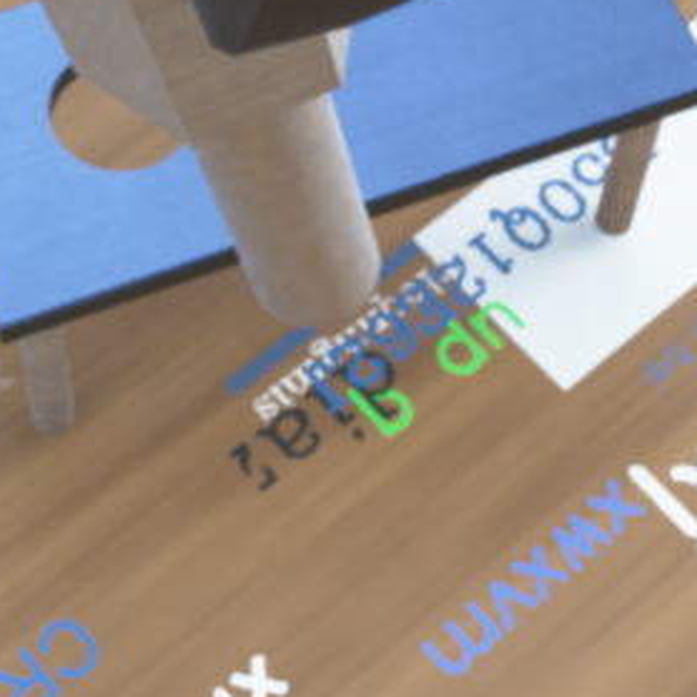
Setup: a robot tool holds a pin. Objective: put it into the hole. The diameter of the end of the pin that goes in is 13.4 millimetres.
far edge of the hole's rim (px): (124, 43)
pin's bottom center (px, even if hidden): (316, 272)
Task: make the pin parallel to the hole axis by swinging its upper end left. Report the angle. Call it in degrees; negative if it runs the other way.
-10
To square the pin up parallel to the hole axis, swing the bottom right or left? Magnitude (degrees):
left, 10°
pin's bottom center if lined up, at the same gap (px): (118, 49)
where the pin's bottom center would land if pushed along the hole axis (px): (313, 324)
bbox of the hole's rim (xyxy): [47, 43, 198, 171]
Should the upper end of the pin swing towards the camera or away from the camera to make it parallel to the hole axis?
away
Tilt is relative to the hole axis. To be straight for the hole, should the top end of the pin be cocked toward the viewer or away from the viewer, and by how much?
Away from the viewer, 4°
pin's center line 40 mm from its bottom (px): (251, 98)
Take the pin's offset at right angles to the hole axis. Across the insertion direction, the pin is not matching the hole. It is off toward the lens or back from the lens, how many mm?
Toward the lens, 28 mm.
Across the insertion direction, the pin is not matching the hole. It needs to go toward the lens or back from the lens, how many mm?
Back from the lens, 28 mm.
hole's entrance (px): (123, 106)
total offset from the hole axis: 35 mm
